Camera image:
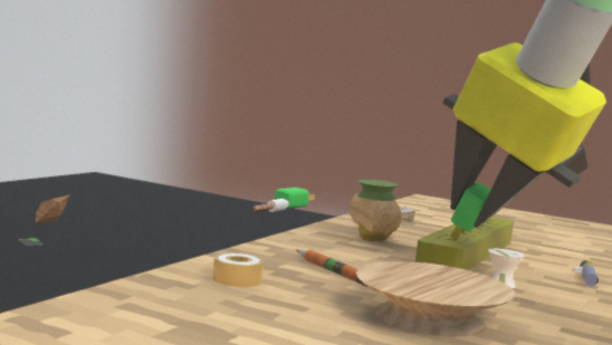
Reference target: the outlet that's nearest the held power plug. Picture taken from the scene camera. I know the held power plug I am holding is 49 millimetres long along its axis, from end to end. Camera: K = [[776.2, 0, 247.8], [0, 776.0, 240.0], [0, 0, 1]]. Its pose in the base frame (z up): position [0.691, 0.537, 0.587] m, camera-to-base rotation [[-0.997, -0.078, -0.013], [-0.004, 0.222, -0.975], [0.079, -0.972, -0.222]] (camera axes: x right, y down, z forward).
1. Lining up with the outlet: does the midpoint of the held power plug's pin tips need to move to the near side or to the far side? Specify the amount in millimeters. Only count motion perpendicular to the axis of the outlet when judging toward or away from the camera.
Can't tell exactly from this view: somewhere between 14.0 mm to the near side and 6.0 mm to the far side. A closer look or another angle would help.

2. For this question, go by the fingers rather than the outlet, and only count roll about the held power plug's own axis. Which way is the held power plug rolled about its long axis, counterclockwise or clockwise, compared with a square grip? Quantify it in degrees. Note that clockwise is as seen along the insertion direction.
Can't tell exactly from this view: somewhere between 1° clockwise and 30° counterclockwise. A closer look or another angle would help.

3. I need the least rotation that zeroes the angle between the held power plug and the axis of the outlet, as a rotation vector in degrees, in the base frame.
[28, 10, 0]

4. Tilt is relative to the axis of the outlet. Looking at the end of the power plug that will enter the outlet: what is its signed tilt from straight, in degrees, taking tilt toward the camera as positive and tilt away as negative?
-25°

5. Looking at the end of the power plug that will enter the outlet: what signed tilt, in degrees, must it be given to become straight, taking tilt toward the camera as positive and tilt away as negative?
25°

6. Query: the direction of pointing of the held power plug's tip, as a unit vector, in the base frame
[0.16, -0.46, -0.87]

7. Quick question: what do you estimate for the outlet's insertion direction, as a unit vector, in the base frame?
[0.00, 0.00, -1.00]

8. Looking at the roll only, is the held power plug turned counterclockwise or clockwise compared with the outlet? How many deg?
Can't tell exactly from this view: probably between 10° clockwise and 21° counterclockwise. I'd look again from closer, or from another side.

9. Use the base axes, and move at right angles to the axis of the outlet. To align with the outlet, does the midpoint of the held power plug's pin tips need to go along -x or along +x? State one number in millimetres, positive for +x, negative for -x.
2.3

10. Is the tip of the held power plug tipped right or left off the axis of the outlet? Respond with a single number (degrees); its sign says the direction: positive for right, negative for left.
-17

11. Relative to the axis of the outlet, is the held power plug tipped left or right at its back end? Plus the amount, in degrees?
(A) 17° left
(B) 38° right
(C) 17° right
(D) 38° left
C

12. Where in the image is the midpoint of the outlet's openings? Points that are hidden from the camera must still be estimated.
(452, 238)

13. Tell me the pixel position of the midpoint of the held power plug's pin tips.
(456, 235)

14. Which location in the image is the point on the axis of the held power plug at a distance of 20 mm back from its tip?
(466, 218)

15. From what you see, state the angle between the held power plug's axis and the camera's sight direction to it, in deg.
56

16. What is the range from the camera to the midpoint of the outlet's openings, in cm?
68.7 cm

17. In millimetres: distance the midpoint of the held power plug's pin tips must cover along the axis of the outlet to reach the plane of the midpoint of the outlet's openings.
3.3 mm

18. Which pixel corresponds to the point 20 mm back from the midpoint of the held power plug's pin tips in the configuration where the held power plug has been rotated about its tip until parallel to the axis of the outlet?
(459, 212)

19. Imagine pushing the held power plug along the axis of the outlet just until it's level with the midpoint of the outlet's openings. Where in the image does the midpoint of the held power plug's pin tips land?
(456, 239)
